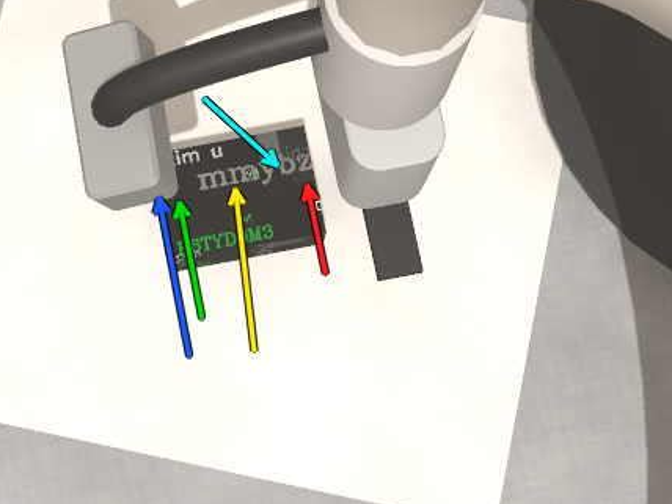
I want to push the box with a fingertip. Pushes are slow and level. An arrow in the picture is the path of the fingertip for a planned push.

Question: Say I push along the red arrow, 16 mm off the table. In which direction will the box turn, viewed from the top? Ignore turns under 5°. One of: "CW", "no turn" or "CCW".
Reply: CCW
